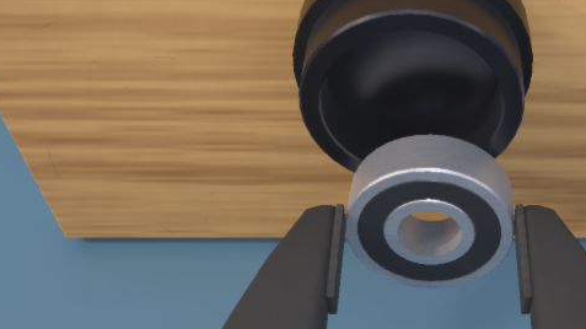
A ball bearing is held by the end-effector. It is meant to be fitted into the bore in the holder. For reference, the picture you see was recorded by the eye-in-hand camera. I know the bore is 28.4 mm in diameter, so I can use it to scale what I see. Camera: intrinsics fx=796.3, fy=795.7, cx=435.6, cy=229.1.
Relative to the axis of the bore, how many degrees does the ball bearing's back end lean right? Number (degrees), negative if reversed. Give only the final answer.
-3
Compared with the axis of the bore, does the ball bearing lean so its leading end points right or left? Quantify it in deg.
Right, 3 degrees
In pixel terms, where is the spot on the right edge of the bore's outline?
(502, 110)
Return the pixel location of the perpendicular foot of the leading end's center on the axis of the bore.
(411, 114)
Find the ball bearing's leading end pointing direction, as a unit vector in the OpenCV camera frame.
[0.04, -0.70, 0.71]
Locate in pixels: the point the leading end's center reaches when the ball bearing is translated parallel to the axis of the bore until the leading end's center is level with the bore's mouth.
(431, 193)
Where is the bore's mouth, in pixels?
(412, 108)
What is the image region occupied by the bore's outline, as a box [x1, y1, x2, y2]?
[320, 32, 502, 173]
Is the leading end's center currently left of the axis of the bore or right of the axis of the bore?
Right
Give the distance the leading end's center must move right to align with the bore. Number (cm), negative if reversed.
-0.35
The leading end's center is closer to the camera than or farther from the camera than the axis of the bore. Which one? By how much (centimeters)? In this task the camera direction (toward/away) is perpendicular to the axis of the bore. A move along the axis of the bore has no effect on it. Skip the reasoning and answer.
Farther, 1.90 cm
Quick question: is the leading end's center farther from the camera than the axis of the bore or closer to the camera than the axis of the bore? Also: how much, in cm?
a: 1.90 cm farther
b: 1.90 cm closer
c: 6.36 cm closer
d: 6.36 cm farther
a
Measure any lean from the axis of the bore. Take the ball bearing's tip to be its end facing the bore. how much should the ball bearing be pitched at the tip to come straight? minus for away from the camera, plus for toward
+4°
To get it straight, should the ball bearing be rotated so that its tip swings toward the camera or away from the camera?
Toward the camera
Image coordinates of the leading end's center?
(431, 199)
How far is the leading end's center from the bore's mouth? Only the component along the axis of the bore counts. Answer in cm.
0.13 cm
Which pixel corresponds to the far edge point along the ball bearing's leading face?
(429, 254)
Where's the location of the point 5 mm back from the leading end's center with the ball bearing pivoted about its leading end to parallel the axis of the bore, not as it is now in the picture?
(431, 220)
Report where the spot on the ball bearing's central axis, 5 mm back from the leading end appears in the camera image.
(430, 219)
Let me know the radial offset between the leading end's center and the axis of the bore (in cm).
1.93 cm
